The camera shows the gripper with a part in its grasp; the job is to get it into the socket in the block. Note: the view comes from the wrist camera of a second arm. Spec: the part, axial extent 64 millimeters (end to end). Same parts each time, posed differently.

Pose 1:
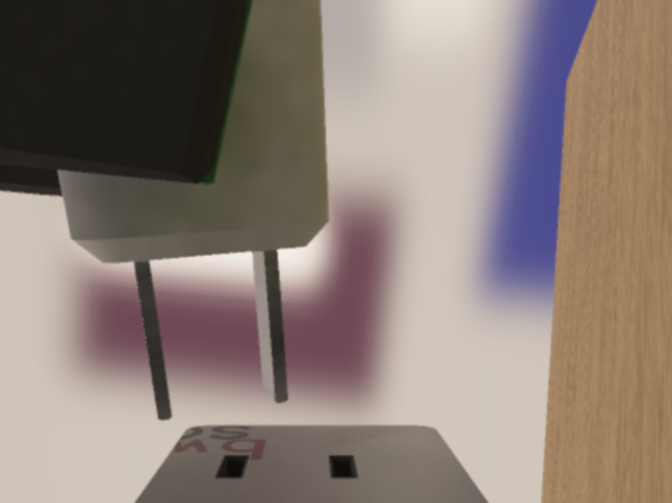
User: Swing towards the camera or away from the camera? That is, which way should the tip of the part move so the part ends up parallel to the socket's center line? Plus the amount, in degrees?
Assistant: Towards, 6 deg
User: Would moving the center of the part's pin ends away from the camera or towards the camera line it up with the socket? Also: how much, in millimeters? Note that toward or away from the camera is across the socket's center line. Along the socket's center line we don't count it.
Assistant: Towards, 1.0 mm

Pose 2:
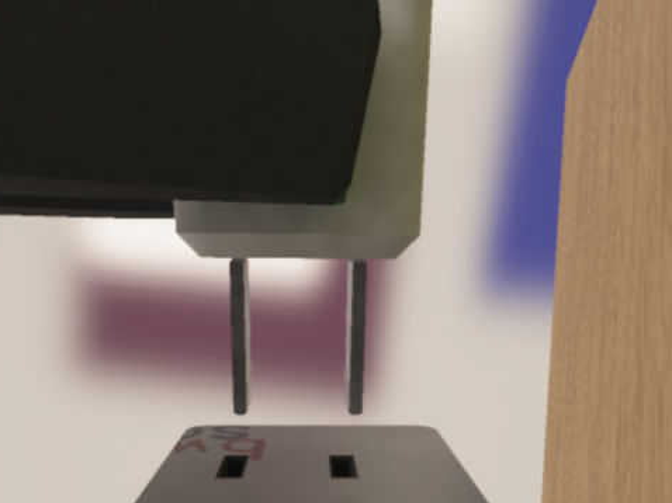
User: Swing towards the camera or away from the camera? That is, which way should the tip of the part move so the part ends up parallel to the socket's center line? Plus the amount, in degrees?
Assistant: Towards, 1 deg
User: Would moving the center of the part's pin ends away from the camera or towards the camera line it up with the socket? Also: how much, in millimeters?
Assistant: Towards, 1.3 mm

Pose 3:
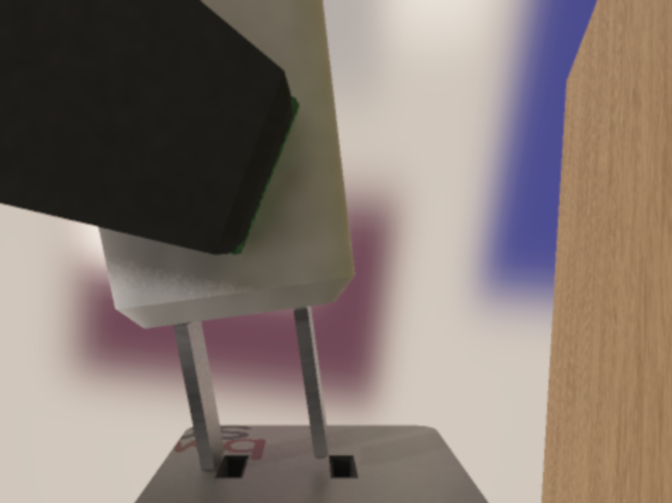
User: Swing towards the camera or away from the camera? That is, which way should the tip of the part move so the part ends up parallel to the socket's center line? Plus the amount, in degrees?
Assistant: Away, 1 deg
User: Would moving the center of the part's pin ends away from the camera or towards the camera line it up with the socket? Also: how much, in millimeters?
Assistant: Towards, 0.2 mm

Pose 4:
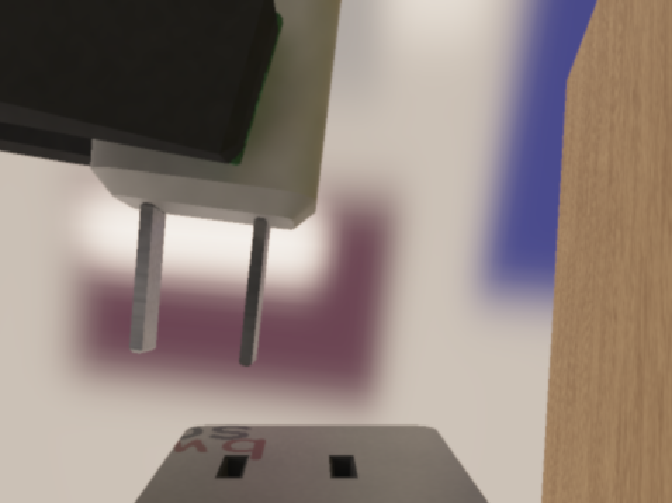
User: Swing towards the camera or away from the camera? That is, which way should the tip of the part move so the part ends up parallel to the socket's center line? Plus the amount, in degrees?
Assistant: Away, 4 deg
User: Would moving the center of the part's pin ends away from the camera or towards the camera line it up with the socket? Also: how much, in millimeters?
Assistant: Towards, 7.6 mm

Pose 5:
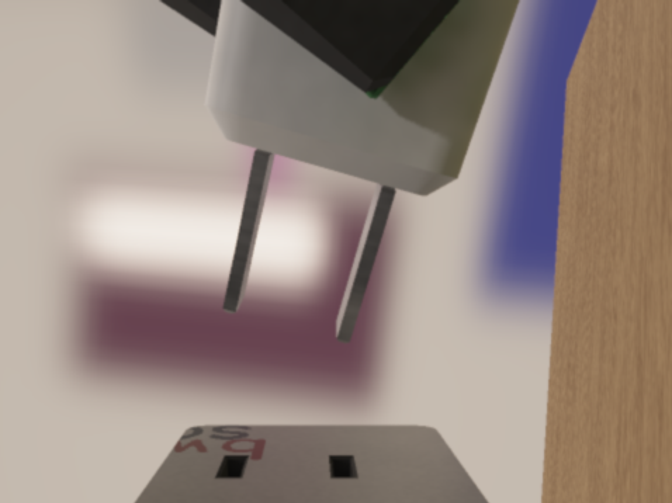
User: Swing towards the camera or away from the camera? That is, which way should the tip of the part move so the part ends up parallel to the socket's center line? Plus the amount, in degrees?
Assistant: Towards, 12 deg
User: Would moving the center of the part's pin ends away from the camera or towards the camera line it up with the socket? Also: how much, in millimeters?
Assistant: Towards, 2.7 mm

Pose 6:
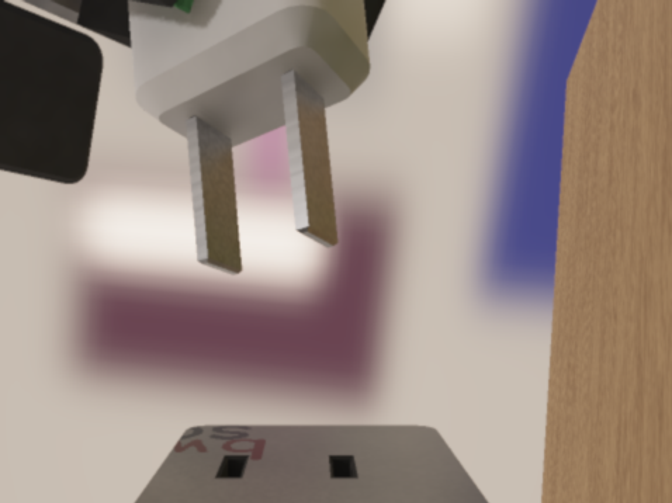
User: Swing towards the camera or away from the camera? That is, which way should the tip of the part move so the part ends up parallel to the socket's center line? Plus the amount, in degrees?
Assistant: Away, 19 deg
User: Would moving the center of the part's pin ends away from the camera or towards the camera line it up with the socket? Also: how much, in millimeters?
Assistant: Towards, 1.6 mm

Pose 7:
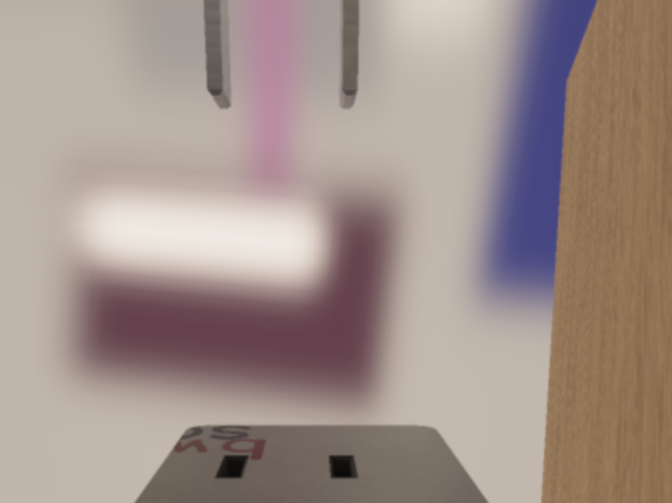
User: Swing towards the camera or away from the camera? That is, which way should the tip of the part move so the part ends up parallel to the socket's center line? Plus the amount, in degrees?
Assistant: 0 deg
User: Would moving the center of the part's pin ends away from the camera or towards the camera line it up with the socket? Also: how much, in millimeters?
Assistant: 0.0 mm

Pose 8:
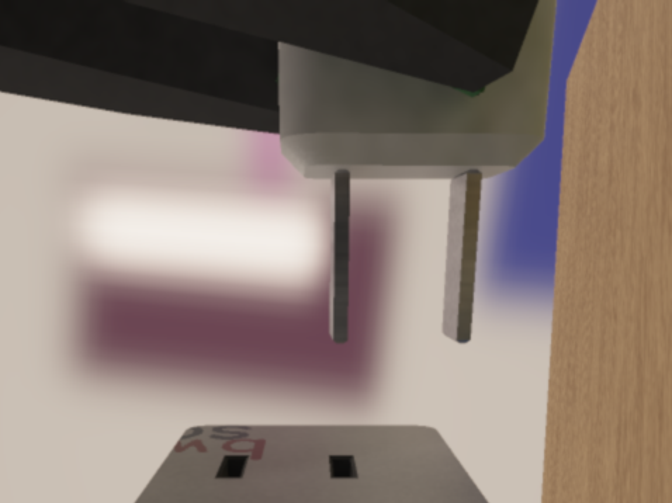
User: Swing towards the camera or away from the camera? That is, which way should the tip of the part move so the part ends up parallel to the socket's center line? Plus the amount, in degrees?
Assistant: 0 deg
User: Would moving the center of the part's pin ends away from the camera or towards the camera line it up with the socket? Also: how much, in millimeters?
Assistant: Away, 0.4 mm
